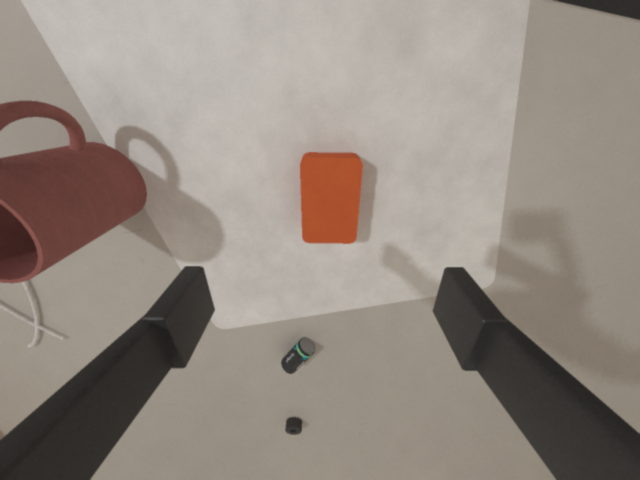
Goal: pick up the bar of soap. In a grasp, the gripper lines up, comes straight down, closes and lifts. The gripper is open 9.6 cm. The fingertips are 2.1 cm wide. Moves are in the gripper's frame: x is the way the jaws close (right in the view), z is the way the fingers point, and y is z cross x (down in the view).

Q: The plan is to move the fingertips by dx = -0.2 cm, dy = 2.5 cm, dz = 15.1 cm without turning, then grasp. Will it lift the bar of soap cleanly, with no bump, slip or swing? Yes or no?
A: Yes

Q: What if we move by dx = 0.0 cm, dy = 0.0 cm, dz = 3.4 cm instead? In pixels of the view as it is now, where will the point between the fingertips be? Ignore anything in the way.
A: (323, 248)

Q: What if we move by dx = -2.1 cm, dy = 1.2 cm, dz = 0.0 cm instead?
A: (276, 310)
